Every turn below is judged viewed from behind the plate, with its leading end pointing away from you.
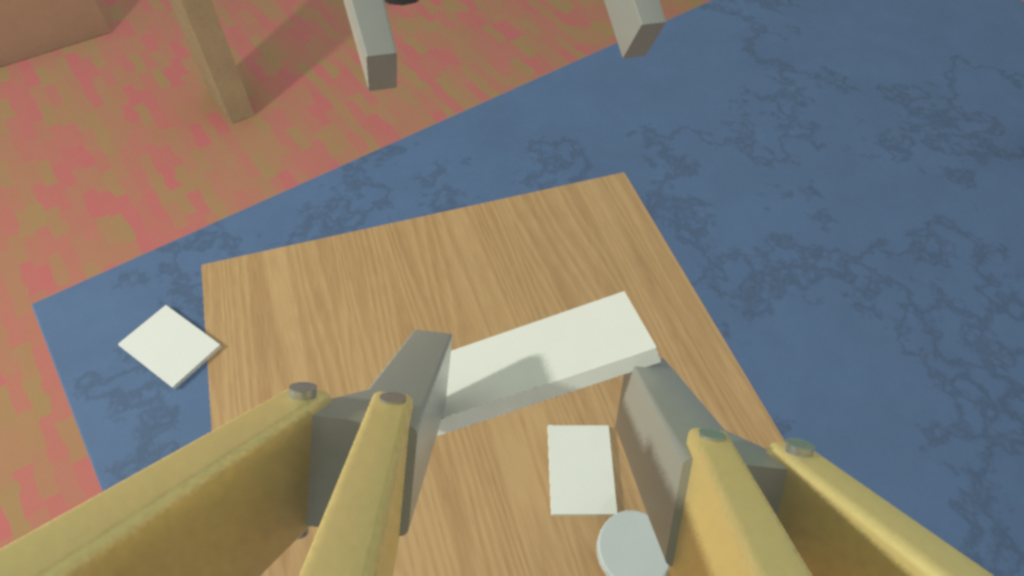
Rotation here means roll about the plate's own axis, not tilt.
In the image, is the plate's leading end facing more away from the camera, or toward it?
away
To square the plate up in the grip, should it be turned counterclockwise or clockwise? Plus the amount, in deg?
clockwise, 27°
